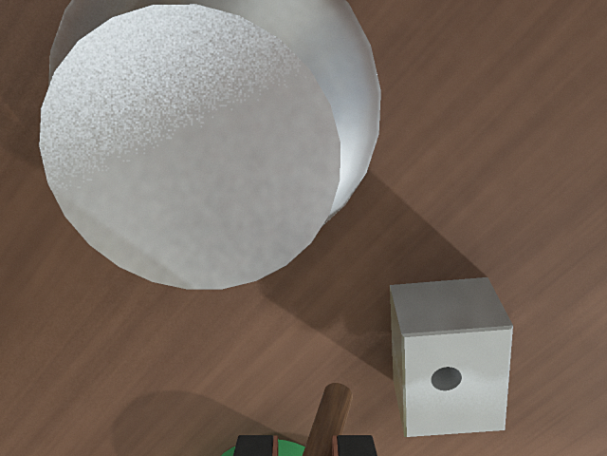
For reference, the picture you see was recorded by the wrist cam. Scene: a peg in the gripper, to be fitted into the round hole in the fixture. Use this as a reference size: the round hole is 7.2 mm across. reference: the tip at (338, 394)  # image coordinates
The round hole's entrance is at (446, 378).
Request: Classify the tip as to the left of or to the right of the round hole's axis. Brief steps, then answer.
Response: Tip at (338, 394), round hole at (446, 378)
Gap along the axis ≈ 1.0 mm
Pushed straight in, it lands at (338, 391)
Its miss has a component of 108.6 px to the left
Scale that way ≈ 4.26 px/mm
Offset = 108.6 / 4.26 = 25.5 mm
Answer: left
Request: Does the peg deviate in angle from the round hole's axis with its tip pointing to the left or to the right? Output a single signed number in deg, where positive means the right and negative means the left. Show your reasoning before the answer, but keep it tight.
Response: Tip at (338, 394)
10 mm back along its center line: (328, 425)
If it were straight, that would be at (340, 426)
The difference has a component of 11.4 px to the left
At about 4.5 px/mm, that's 11.4 / 4.5 = 2.5 mm
Its back end leans asin(2.5 / 10) = 14° that way, so its tip points to the right
Answer: 14
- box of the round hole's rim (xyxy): [431, 366, 461, 390]
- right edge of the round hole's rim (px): (461, 376)
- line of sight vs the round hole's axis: 43°
